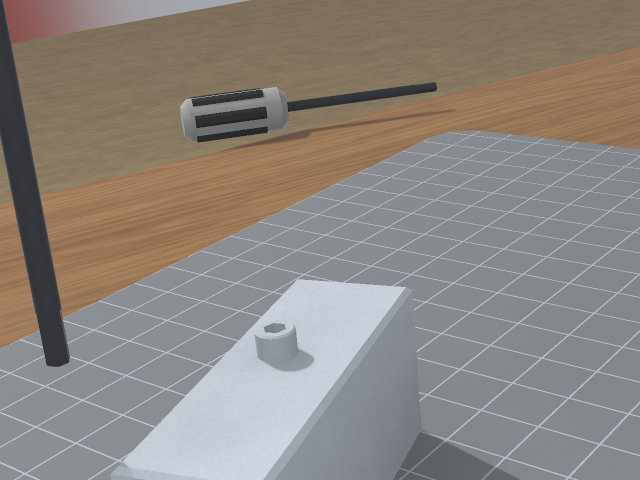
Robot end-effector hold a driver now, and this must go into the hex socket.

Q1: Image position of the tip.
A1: x=58, y=362
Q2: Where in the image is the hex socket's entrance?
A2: x=274, y=328
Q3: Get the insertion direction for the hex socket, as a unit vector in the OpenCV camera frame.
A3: [0.09, 0.93, 0.36]
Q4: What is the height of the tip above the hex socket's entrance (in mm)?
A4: 7.4
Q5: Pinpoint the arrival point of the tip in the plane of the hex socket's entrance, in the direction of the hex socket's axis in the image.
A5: x=65, y=399
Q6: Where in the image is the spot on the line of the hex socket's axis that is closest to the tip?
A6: x=270, y=293
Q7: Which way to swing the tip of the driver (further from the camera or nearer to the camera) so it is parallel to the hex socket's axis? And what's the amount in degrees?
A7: 0°
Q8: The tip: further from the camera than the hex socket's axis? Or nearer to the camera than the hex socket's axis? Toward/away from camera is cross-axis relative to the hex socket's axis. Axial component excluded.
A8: nearer
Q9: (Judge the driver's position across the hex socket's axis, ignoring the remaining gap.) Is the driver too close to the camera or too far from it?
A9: Too close
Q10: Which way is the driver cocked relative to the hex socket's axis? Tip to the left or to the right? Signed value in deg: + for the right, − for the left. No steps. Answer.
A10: 0
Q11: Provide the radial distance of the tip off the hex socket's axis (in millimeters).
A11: 42.7
